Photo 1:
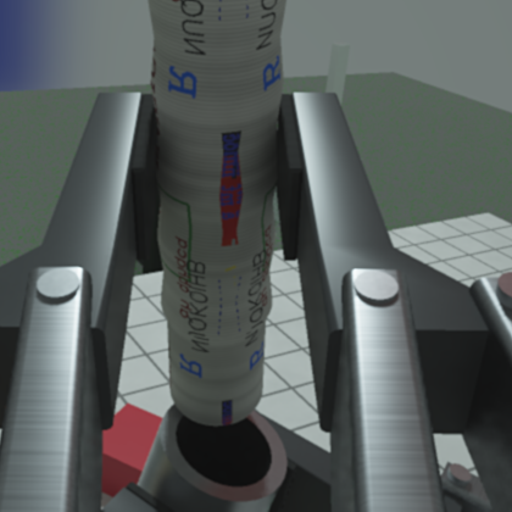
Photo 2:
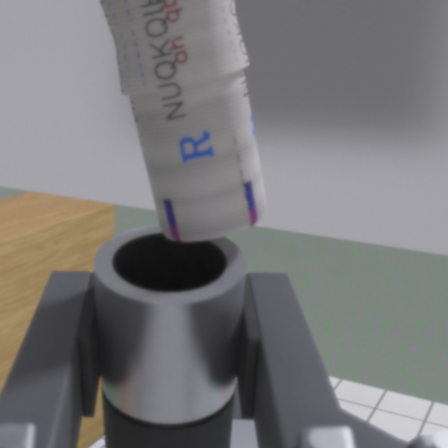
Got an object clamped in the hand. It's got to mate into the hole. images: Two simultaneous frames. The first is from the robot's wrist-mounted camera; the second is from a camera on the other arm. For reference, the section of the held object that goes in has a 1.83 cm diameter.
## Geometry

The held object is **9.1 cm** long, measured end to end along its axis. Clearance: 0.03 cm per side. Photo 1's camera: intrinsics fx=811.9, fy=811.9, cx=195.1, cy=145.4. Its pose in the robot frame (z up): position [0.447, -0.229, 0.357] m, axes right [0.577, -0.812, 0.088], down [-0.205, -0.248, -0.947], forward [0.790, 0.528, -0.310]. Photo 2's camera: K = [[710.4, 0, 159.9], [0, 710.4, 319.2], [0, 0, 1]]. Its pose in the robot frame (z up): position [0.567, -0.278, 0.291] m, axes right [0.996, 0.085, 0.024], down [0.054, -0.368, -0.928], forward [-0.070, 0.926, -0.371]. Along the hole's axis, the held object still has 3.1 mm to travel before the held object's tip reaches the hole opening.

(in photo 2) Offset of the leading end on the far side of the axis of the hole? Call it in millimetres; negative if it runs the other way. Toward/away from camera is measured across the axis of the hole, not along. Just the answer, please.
8
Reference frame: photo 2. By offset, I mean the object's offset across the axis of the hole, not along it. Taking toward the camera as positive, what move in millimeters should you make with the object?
8 mm
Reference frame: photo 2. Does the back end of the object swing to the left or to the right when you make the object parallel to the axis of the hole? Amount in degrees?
13.8 deg right
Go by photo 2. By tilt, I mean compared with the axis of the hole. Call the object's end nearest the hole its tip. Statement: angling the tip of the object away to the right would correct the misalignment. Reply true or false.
false
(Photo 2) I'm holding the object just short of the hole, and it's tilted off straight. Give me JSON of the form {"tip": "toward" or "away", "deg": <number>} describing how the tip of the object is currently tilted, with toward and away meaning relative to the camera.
{"tip": "toward", "deg": 11.7}
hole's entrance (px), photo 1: (224, 444)
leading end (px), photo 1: (216, 389)
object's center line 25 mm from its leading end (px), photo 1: (216, 294)
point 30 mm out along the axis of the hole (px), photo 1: (276, 322)
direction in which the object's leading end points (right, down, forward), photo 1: [0.01, 0.85, 0.52]
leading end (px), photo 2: (214, 222)
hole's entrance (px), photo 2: (169, 260)
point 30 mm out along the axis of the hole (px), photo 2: (171, 76)
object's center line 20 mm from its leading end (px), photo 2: (189, 103)
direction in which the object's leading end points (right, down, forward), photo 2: [0.23, 0.89, 0.39]
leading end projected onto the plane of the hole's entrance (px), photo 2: (213, 238)
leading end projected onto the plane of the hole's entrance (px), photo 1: (211, 400)
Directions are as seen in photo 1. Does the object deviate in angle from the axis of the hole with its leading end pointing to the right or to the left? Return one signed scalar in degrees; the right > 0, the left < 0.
14.9
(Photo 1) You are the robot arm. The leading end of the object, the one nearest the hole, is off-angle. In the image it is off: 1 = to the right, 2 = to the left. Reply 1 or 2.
1
